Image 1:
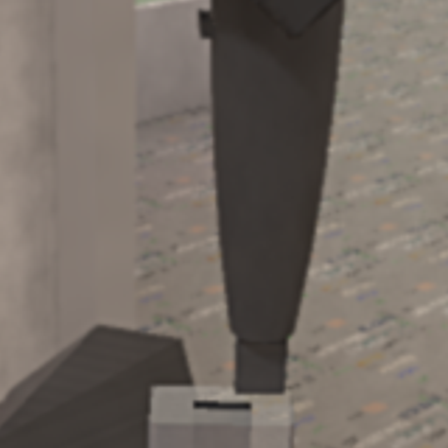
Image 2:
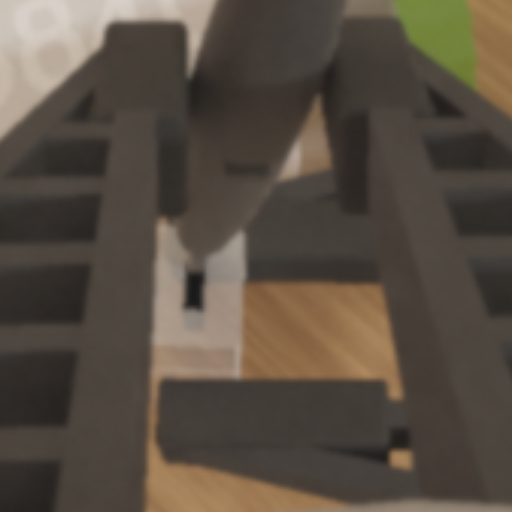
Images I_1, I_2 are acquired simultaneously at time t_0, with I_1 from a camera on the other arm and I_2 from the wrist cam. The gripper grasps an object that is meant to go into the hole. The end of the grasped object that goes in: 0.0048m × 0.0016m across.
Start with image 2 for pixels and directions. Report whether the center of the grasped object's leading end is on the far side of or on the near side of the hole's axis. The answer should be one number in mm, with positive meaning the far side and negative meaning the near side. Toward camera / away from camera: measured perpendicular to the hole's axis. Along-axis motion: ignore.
3.4

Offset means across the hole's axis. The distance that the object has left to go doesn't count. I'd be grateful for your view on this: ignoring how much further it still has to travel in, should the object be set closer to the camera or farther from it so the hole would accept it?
closer

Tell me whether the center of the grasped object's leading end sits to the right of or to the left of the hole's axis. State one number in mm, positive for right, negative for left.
0.3

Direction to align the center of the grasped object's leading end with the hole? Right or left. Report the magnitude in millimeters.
Left, 0.3 mm

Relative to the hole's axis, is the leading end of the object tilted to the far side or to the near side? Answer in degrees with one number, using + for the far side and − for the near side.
-0.1

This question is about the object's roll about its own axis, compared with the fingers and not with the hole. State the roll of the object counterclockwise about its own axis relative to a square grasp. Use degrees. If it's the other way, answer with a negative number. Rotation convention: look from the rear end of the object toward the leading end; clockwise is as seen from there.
0.0
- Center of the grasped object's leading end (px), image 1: (259,391)
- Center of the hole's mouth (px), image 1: (222,405)
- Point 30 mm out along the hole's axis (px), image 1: (228,84)
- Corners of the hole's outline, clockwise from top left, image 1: (193,400), (251,401), (251,410), (193,409)
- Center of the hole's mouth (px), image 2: (194,286)
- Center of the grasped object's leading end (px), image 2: (195,251)
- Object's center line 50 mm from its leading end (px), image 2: (270,35)
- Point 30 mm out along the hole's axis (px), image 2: (190,174)
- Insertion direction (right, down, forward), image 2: [0.00, 0.51, 0.86]
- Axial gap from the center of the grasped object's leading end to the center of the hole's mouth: 1.4 mm
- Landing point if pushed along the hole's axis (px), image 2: (195,255)
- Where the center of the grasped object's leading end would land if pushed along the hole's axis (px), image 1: (258,405)

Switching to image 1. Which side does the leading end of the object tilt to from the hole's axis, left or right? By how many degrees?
Left, 1.0°
